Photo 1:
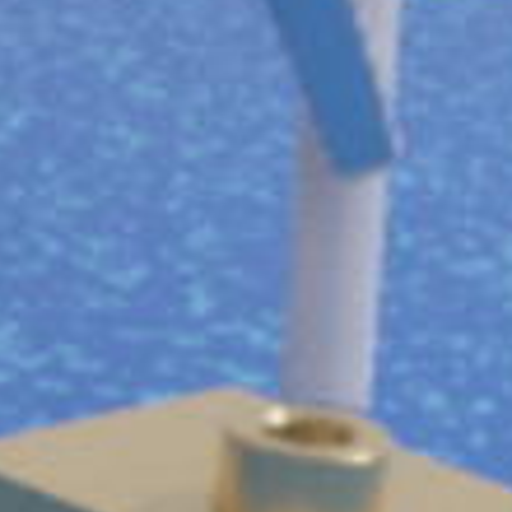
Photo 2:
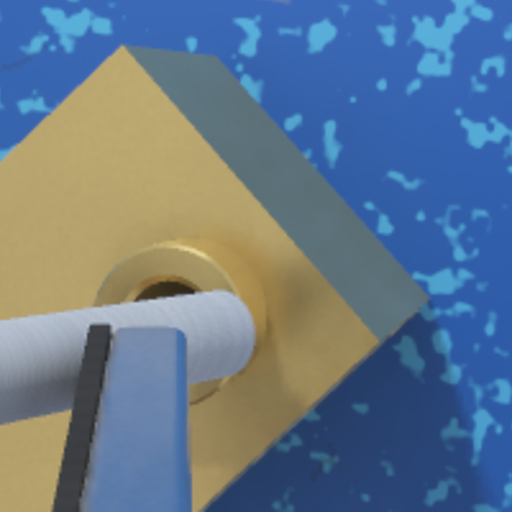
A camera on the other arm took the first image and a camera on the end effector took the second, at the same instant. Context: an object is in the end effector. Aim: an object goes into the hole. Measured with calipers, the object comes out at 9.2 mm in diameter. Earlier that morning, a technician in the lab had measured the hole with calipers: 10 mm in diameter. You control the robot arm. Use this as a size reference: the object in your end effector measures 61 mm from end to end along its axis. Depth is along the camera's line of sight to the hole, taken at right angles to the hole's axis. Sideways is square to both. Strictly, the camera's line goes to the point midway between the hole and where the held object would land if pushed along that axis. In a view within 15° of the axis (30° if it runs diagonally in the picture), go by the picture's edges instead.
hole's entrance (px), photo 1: (308, 429)
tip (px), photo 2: (220, 333)
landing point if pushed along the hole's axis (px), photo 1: (318, 453)
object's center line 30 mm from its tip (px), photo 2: (30, 366)
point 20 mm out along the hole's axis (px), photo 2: (109, 351)

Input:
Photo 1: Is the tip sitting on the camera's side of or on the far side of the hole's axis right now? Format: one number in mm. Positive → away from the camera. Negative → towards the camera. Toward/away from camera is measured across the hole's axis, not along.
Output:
-7.6

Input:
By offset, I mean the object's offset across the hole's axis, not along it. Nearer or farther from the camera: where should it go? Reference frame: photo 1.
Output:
farther
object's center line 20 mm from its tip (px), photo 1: (338, 212)
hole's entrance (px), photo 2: (166, 326)
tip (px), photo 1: (323, 406)
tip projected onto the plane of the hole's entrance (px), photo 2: (232, 327)
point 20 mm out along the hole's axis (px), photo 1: (331, 245)

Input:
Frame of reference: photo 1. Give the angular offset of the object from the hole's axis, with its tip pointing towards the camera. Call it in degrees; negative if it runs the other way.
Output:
21

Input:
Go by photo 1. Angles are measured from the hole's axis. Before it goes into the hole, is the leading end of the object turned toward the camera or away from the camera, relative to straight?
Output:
toward

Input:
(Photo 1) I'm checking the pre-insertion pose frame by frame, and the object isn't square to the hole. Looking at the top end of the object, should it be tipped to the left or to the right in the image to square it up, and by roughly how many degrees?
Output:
To the right, about 3°

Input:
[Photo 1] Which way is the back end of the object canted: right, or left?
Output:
It's canted left.
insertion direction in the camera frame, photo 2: [0.19, 0.13, 0.97]

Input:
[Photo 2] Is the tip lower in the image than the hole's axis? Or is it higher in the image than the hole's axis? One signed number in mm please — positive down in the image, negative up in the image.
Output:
3.2

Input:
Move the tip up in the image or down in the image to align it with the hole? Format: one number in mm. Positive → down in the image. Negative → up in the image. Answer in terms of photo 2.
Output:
-3.2
